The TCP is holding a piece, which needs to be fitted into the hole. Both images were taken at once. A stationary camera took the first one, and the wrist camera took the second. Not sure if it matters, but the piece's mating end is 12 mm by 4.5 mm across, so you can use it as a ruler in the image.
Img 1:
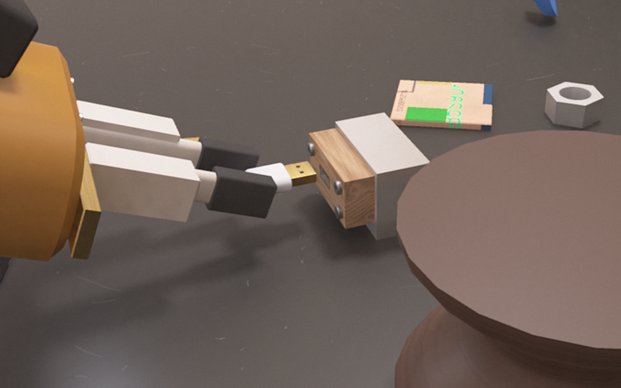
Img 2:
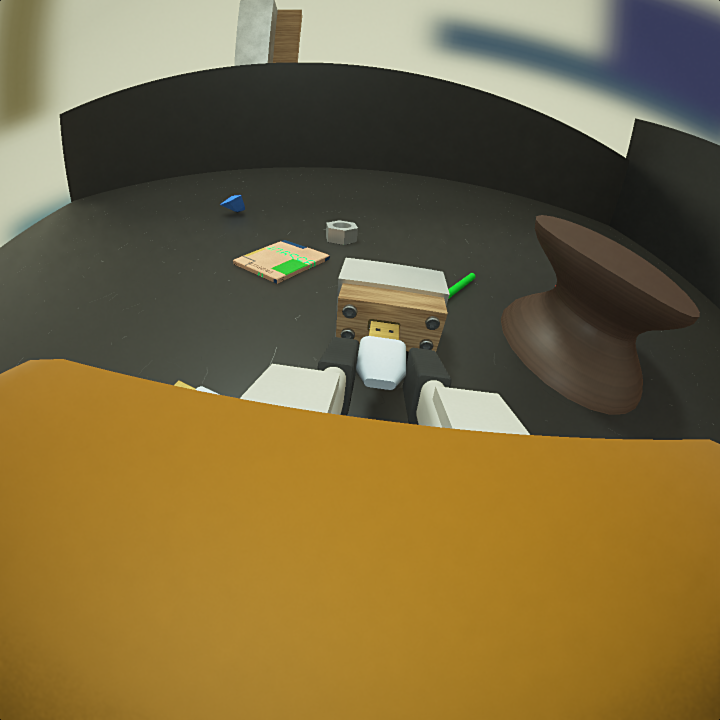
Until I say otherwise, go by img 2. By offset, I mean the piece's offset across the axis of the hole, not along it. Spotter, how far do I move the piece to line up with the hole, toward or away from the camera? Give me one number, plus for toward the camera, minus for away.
-3.9 mm
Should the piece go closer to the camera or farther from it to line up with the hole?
Farther
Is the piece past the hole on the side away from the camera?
No
